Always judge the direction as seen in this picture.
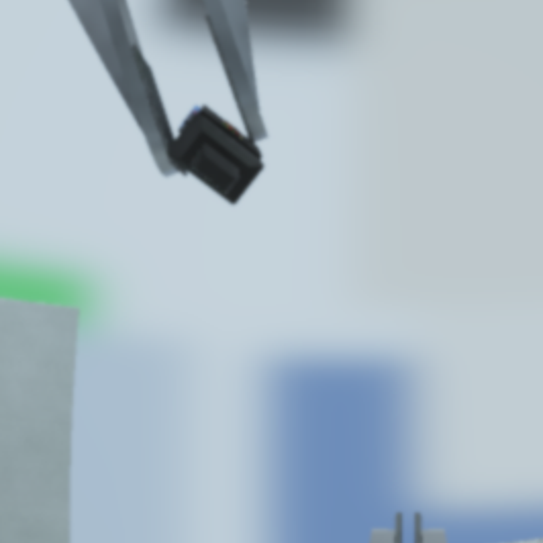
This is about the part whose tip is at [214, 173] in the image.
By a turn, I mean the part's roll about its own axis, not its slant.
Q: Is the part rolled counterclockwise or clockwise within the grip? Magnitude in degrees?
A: Counterclockwise, 31 degrees
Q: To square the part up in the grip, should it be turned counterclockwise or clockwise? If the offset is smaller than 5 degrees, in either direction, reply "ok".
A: Clockwise
